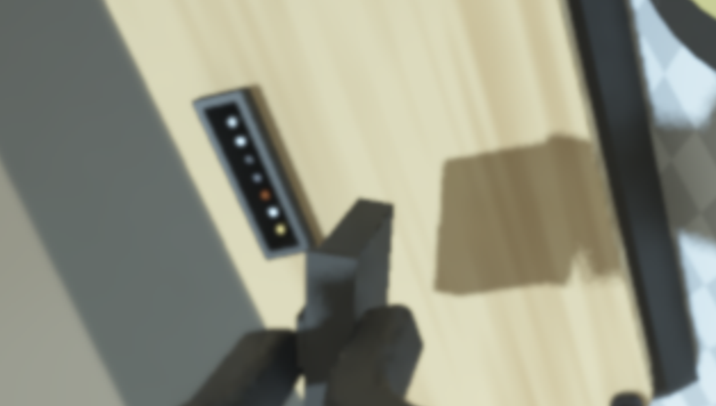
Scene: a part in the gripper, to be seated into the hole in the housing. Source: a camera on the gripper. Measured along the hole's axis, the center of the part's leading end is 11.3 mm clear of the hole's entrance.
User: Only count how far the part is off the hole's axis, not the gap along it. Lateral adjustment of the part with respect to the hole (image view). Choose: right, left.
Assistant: Left

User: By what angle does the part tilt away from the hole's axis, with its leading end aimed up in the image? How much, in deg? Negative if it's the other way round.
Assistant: 0

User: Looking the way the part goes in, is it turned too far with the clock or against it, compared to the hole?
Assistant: With it

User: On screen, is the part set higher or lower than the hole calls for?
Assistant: lower

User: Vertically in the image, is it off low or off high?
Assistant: Low

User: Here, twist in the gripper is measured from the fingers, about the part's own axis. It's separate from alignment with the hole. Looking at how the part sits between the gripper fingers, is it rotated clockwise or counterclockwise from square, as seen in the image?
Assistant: Clockwise

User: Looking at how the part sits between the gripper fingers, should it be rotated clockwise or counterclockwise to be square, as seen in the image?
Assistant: Counterclockwise

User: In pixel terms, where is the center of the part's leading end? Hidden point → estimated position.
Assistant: (372, 273)

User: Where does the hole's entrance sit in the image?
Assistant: (253, 180)

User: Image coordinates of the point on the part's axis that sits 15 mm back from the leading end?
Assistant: (347, 315)

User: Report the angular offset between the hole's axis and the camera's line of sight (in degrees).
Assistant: 29

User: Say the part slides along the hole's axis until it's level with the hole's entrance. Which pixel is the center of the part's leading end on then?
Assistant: (390, 246)

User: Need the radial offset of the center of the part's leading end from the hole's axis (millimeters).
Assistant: 23
